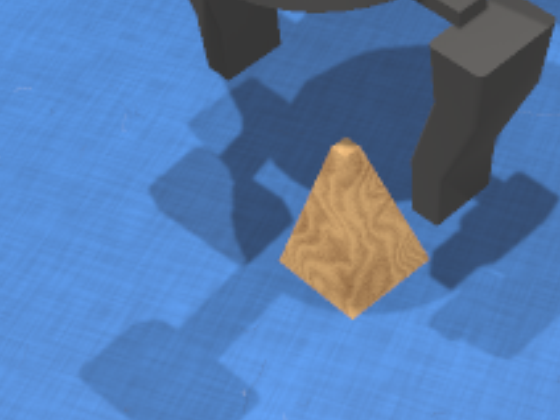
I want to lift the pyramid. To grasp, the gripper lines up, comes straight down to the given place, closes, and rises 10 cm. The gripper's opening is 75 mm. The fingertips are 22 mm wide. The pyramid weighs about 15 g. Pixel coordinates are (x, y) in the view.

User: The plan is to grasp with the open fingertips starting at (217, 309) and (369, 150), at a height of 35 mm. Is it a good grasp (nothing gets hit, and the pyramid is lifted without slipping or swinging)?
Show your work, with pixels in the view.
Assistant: Way in: clear.
The fingers overlap it by 17 mm from their tips.
Width at the pads: 15 mm
Once gripped, the pads press on it about 15° from head-on.
Weight: about 15 g
Center of mass: (351, 228), 0 mm horizontally from the middle of where it's gripped
The pads can hold that.
Answer: Yes
